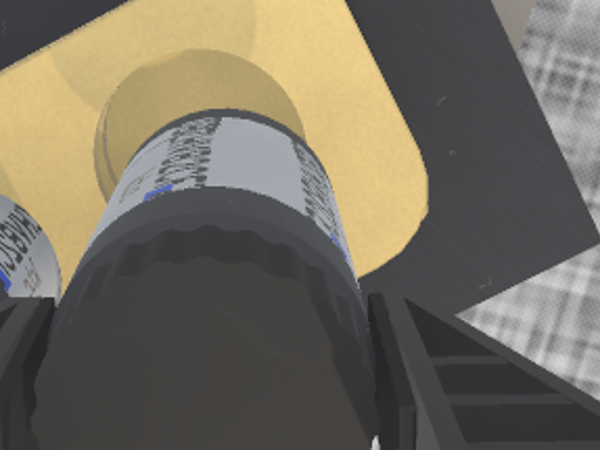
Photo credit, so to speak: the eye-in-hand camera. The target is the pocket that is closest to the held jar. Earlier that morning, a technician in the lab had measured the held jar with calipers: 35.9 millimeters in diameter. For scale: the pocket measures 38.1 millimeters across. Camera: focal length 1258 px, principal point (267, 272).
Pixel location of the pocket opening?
(200, 156)
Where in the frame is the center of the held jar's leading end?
(225, 216)
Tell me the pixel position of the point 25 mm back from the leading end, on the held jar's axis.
(221, 257)
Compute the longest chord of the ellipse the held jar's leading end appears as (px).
195
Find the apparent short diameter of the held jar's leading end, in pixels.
189
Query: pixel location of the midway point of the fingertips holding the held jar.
(213, 344)
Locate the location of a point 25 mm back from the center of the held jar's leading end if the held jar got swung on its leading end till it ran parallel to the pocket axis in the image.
(221, 257)
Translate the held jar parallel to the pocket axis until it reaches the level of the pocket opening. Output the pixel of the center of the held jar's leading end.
(228, 187)
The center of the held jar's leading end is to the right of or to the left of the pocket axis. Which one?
right
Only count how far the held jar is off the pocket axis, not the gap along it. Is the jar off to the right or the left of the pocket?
It's off to the right.
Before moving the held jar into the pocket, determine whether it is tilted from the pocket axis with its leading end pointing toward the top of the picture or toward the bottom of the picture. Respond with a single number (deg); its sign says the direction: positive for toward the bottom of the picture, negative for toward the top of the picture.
0
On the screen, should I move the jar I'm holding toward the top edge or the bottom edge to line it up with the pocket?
top
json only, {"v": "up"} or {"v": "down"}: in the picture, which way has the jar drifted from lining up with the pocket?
{"v": "down"}
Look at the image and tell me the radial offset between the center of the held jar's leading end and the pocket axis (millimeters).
7.5
